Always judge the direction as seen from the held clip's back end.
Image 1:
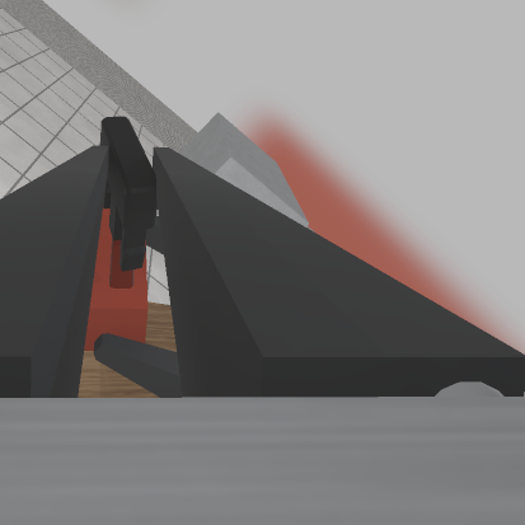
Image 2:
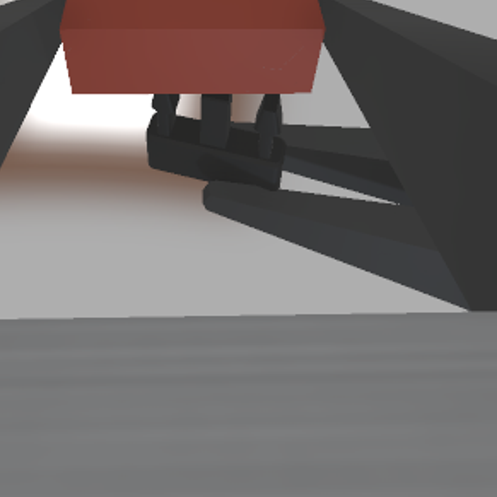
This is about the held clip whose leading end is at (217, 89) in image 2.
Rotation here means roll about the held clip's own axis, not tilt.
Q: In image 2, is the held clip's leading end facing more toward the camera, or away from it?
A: Toward
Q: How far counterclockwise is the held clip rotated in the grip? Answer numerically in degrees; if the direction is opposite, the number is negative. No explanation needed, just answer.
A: 15.2
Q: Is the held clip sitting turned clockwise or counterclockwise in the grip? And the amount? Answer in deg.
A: 15.2° counterclockwise
